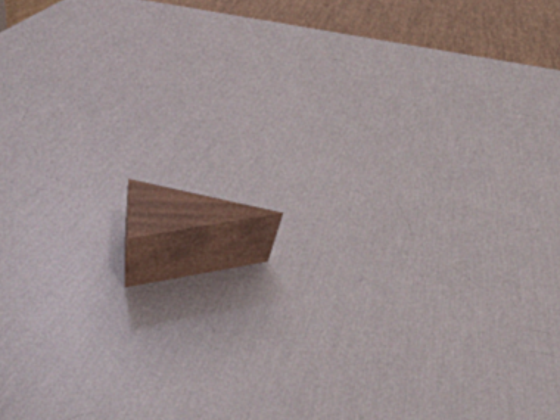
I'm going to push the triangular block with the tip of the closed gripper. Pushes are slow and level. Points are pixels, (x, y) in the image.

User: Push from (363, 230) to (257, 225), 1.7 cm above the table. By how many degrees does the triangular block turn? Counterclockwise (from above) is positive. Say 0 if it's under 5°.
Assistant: 0
